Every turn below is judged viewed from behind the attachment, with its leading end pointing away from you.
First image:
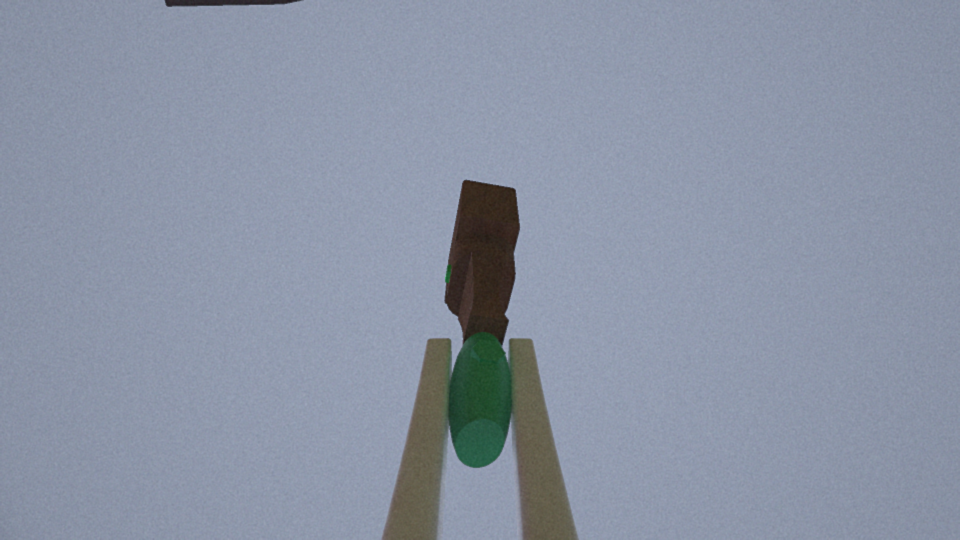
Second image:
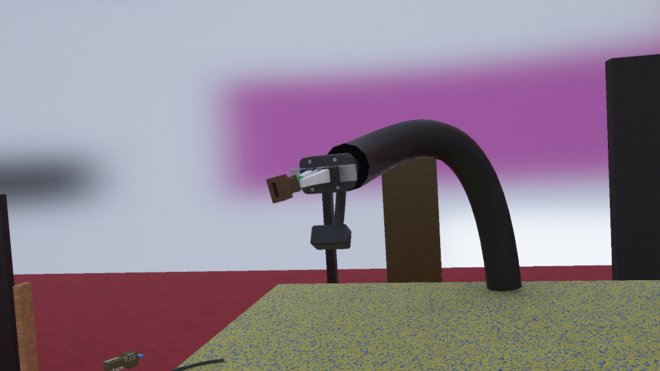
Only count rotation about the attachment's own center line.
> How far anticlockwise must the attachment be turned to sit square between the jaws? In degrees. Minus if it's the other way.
+11

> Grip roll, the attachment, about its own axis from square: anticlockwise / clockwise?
Clockwise

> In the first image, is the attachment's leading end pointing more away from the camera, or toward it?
Away

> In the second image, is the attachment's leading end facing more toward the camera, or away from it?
Toward
